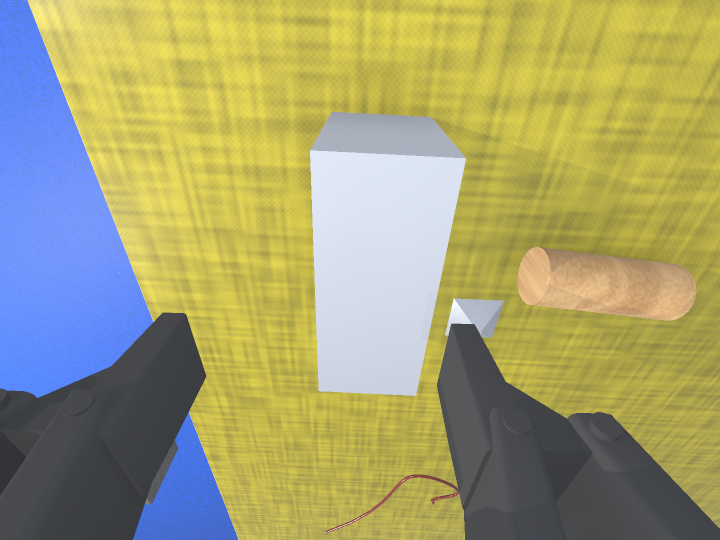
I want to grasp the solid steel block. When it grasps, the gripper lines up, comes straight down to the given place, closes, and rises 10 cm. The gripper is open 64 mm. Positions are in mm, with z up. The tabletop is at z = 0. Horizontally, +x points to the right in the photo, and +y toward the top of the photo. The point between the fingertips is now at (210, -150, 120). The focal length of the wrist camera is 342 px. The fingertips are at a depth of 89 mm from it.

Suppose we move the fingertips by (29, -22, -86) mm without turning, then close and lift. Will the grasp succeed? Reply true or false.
false

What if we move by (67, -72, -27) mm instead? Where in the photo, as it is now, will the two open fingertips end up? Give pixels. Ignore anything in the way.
(417, 420) and (564, 426)

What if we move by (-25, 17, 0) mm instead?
(72, 295) and (345, 305)

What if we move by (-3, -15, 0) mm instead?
(200, 384) and (425, 393)

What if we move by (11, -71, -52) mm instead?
(300, 370) and (428, 375)
